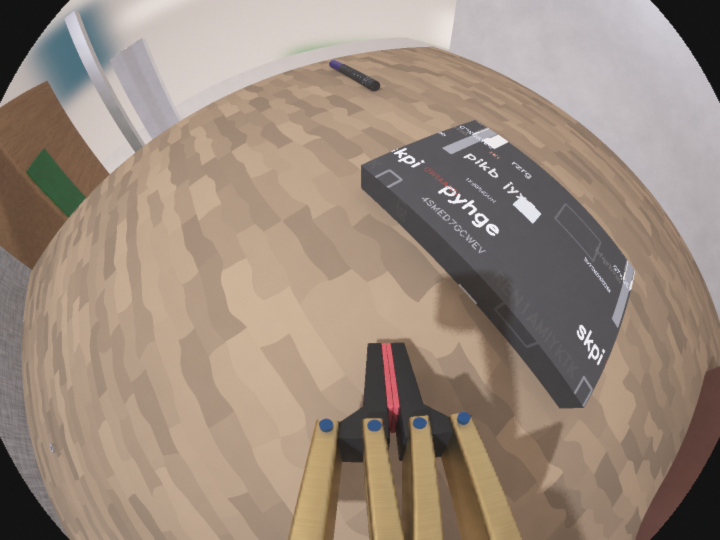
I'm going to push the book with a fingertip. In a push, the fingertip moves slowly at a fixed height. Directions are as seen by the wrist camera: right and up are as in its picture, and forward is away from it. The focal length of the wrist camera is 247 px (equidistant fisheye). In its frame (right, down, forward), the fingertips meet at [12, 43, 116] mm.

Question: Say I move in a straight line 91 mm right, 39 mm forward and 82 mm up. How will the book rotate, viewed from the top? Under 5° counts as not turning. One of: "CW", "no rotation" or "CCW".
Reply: CW

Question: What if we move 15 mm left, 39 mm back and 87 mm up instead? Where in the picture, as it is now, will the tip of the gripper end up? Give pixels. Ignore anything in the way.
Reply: [353, 140]

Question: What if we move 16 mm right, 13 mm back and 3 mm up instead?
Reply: [423, 358]

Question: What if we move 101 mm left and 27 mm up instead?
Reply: [199, 299]
